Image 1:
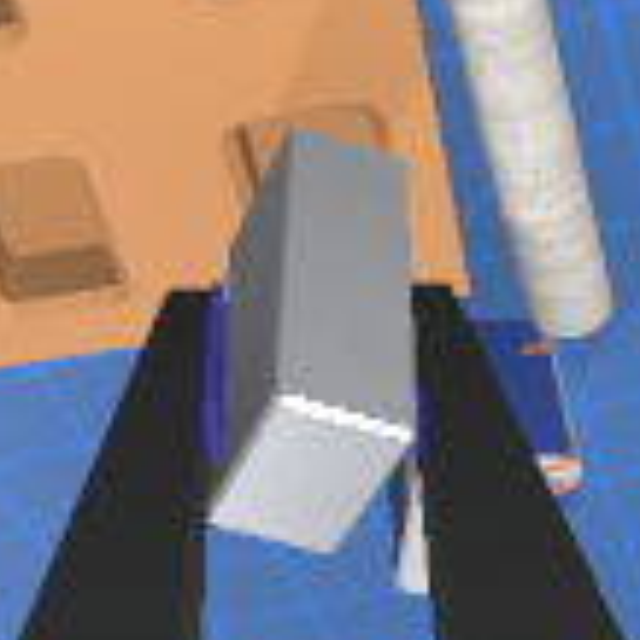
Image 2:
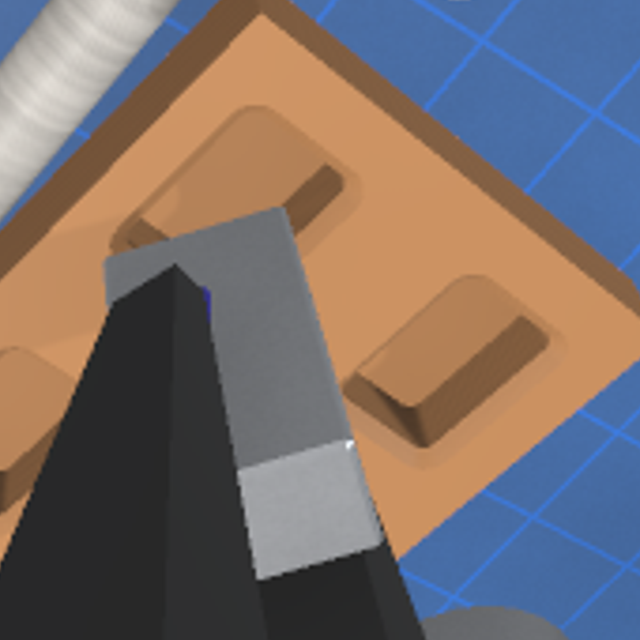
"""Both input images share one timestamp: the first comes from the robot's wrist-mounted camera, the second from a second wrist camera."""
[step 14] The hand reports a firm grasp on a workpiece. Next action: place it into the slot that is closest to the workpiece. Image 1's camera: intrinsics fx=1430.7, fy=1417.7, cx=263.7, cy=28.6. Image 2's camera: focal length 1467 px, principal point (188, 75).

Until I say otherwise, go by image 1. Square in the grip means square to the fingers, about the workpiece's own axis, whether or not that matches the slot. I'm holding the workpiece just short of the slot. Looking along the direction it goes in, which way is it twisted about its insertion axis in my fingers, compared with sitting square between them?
Clockwise

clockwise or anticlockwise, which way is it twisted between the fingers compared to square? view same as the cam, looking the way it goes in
clockwise

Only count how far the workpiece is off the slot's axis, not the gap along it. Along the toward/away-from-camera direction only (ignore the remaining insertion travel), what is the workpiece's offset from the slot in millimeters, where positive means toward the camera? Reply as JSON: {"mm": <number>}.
{"mm": 5.4}

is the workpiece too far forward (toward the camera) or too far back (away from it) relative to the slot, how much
too far forward, 5.4 mm

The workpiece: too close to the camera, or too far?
Too close

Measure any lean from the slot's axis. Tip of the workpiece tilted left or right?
Right

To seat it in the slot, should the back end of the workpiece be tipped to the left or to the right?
right

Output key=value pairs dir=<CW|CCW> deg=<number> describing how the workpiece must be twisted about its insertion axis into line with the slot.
dir=CCW deg=32
